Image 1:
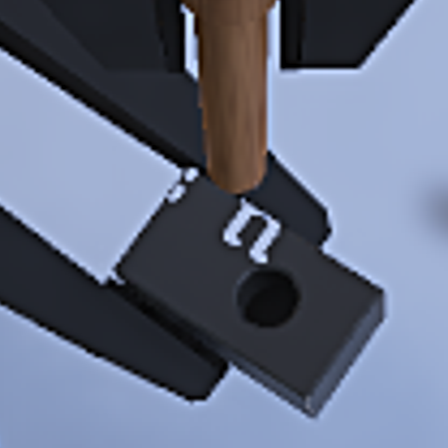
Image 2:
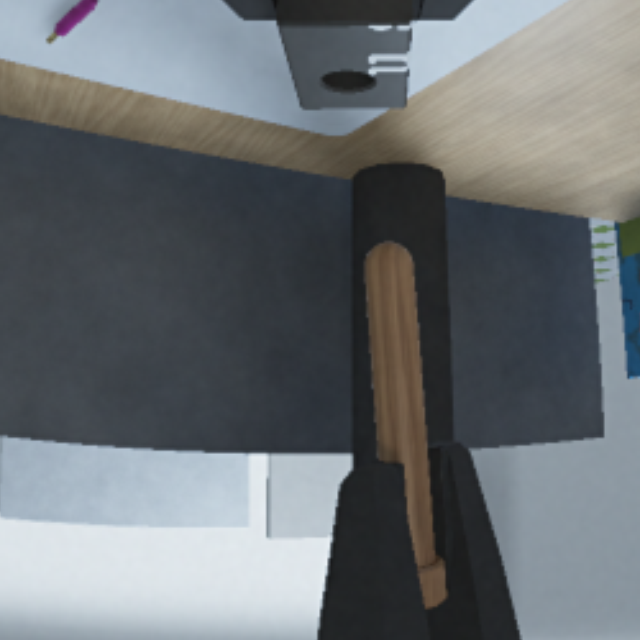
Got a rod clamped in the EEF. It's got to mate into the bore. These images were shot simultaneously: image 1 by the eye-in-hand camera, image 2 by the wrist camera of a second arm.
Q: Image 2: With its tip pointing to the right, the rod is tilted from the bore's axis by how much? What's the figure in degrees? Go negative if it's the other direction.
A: -4
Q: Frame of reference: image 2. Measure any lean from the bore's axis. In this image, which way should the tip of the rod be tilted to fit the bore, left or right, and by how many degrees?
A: Right, 4 degrees
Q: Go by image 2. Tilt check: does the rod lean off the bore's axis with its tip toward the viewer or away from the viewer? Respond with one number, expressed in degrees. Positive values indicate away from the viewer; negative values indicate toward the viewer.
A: -4
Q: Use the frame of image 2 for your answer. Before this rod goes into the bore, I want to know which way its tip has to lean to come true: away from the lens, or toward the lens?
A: Away from the lens
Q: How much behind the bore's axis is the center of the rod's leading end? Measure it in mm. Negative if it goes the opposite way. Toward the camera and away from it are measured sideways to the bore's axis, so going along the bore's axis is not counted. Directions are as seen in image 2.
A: -5.5
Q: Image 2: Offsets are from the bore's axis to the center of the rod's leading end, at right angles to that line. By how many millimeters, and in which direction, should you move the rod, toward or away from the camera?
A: 5.5 mm away from the camera
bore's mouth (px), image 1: (266, 296)
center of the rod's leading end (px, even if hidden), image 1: (236, 174)
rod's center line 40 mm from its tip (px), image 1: (231, 11)
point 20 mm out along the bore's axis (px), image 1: (251, 253)
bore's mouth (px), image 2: (347, 82)
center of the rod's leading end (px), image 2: (386, 242)
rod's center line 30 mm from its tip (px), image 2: (403, 456)
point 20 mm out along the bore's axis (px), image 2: (346, 207)
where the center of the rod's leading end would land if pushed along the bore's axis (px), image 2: (385, 68)
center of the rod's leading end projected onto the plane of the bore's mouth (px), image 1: (259, 241)
